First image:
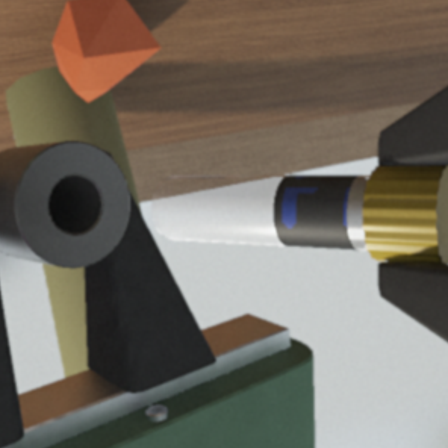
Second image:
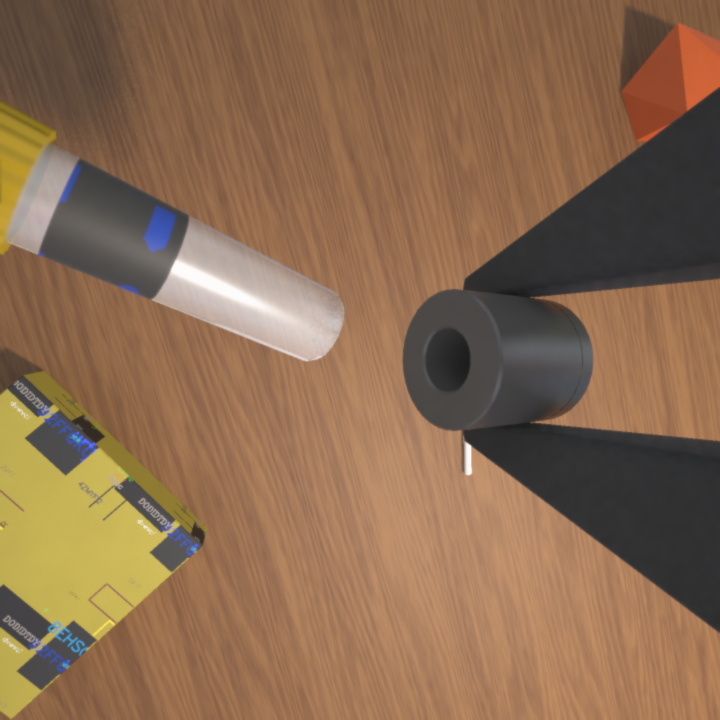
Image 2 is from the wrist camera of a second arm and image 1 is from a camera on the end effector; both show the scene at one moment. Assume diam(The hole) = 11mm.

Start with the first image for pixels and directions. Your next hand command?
Tilt the held sample tube's tail end 20° toward the camera, pivoting on its tip. Move the held sample tube 5 mm toward the camera. Then guide it straight in.
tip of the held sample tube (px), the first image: [168, 207]
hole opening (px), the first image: [76, 204]
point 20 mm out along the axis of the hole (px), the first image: [132, 207]
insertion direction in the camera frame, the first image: [-0.62, -0.02, 0.79]
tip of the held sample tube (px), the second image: [323, 328]
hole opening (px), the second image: [444, 360]
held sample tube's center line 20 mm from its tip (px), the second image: [185, 264]
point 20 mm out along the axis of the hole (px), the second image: [344, 360]
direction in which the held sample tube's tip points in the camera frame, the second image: [0.76, 0.33, 0.56]
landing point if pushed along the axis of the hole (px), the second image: [448, 333]
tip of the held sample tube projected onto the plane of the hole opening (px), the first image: [97, 204]
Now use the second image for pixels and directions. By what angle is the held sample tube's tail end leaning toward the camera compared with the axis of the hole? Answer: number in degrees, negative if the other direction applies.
3
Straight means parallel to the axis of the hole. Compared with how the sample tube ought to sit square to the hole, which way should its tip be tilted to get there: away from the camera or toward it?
Toward it
